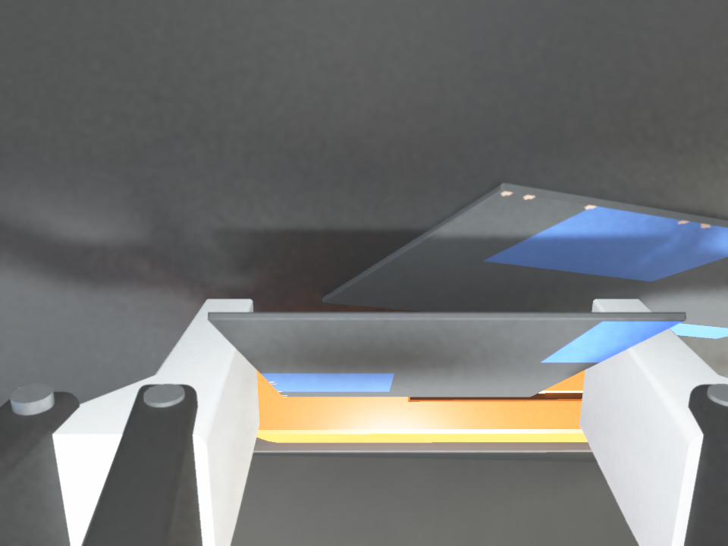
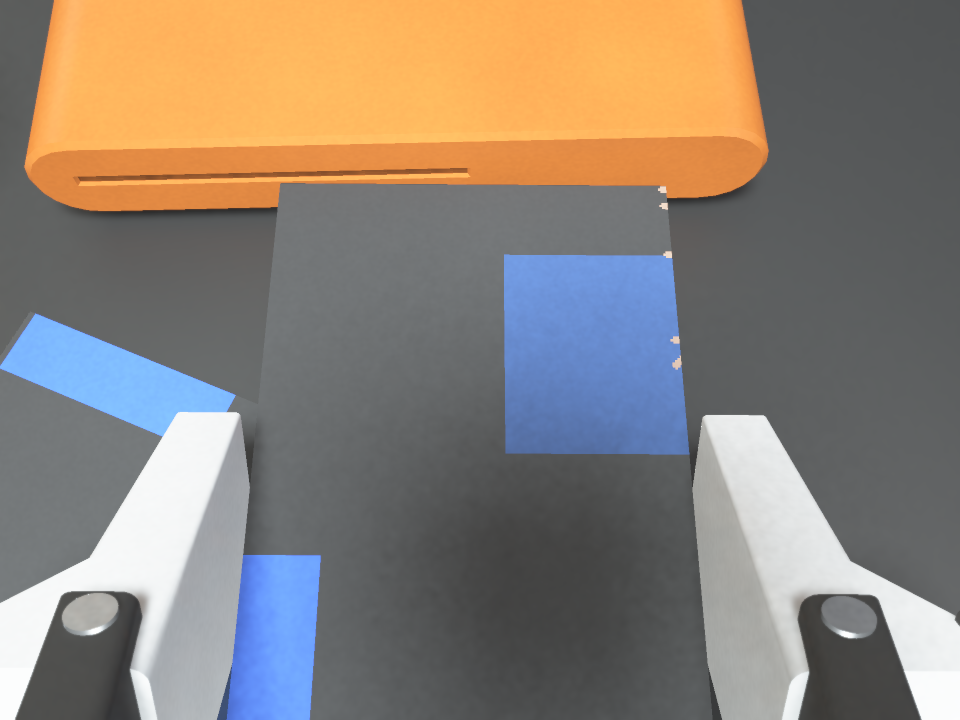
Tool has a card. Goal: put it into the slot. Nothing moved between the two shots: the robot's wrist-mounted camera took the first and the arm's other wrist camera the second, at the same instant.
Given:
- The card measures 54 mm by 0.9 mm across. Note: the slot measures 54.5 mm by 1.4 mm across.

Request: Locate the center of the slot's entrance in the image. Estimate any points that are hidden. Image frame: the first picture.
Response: (533, 396)

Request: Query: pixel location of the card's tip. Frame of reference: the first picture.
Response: (406, 395)

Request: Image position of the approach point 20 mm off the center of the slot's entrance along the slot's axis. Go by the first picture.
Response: (551, 384)

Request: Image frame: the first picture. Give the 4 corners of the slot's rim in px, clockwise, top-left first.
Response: (413, 393), (653, 392), (654, 398), (413, 399)

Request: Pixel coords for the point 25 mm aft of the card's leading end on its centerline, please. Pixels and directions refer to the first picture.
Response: (413, 381)

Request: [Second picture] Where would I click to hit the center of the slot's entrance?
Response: (273, 176)

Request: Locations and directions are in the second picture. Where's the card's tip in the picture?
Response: (473, 185)

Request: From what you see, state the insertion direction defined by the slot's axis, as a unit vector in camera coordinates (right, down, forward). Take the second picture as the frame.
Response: [-0.03, -0.91, 0.41]

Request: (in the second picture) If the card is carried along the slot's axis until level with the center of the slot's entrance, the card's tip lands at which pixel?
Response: (472, 172)

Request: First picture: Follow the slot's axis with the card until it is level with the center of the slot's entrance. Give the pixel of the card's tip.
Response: (406, 396)

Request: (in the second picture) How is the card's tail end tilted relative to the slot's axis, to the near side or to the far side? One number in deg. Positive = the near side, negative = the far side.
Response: 0

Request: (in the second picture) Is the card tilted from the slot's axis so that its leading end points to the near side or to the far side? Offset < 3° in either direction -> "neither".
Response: neither

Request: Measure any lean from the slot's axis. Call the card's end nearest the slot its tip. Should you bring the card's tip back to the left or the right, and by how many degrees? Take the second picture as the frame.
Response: The left, 2°

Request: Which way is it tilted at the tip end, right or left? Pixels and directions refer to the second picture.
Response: right

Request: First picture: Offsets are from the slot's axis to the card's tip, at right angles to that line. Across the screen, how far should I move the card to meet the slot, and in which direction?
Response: 28.0 mm to the right

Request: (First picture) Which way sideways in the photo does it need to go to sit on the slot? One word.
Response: right
